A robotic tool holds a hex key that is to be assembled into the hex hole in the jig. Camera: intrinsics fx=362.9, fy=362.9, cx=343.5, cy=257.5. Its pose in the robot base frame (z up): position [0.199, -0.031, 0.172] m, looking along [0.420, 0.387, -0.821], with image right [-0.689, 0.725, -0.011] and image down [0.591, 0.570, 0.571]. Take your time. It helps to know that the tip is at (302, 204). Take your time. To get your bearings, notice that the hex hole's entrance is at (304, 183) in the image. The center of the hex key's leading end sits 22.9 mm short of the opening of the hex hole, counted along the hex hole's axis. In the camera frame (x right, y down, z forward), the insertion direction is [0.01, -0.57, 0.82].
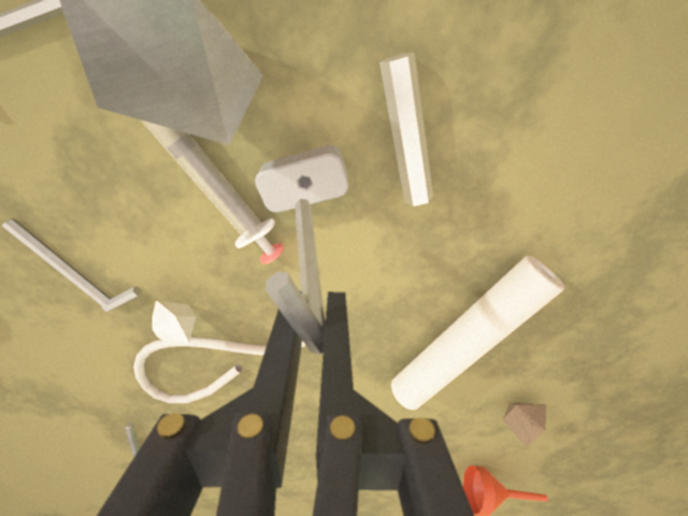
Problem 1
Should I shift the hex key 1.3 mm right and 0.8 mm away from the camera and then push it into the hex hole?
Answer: Not yet. That move goes the wrong way. Tilt the hex key's tail end 9.7° left and 3.3° toward the camera, pivoting on its tip. Twist it 3.4° clockwise, as seen from its tail end. Move the hex key 1.3 mm left and 0.8 mm away from the camera. Then slide it straight in.
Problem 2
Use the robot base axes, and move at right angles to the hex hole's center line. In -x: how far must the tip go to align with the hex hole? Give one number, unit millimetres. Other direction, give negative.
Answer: -1.3
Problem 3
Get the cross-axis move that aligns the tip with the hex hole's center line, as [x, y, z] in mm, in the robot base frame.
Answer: [1.3, -0.8, 0.0]
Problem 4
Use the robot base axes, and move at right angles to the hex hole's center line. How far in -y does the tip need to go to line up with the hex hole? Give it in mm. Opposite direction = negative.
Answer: 0.8
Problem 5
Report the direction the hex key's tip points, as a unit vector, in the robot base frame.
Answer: [0.03, -0.18, -0.98]
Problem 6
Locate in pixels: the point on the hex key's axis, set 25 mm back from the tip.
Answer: (306, 241)
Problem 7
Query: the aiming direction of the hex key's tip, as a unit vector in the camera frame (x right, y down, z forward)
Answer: [-0.14, -0.65, 0.75]
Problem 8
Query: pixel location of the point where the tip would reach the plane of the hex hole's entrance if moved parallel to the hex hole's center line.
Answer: (307, 182)
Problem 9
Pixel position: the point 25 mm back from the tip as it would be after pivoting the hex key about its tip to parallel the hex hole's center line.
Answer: (295, 235)
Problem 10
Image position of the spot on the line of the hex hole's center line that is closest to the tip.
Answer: (299, 205)
